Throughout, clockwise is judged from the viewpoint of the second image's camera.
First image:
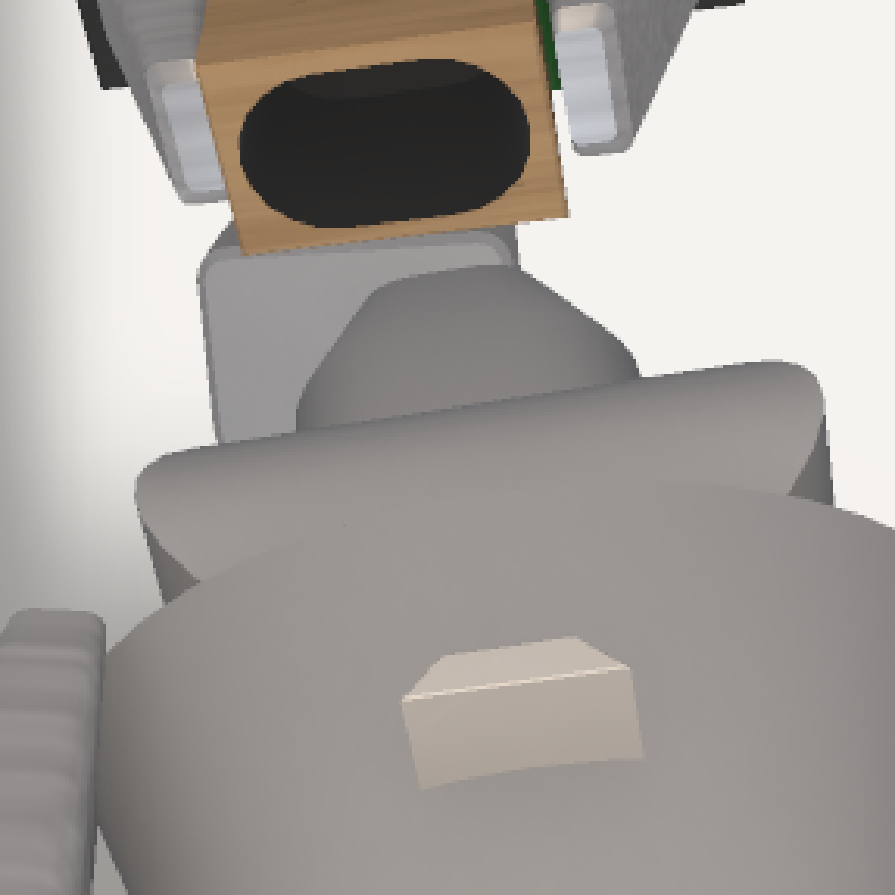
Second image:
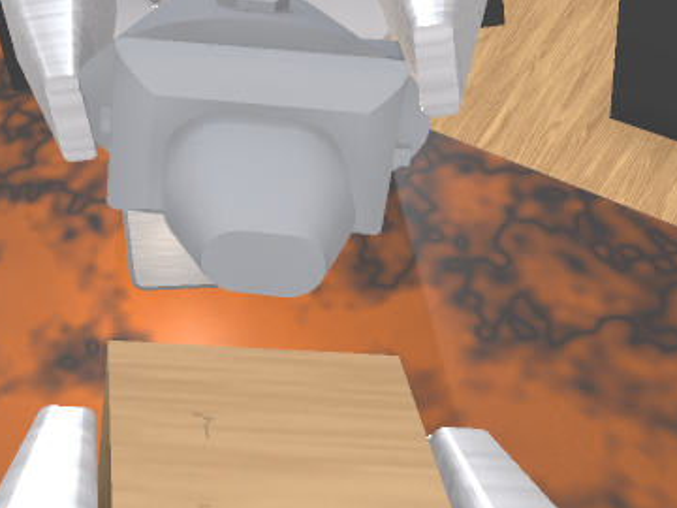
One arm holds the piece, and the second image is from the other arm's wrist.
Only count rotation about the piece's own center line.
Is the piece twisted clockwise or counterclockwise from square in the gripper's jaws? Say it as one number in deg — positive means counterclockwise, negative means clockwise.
-14
